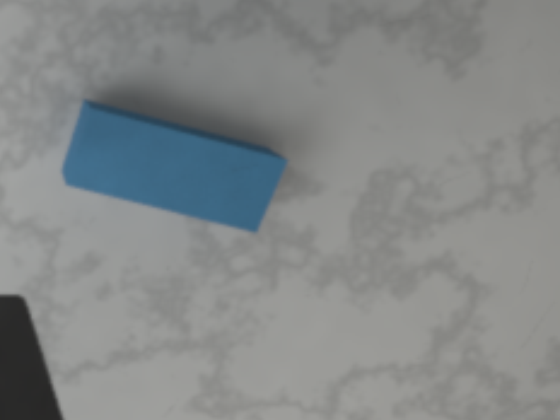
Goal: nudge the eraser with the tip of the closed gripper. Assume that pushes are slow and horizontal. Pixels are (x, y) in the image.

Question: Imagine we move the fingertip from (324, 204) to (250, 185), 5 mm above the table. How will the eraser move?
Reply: It slides along with almost no turn.
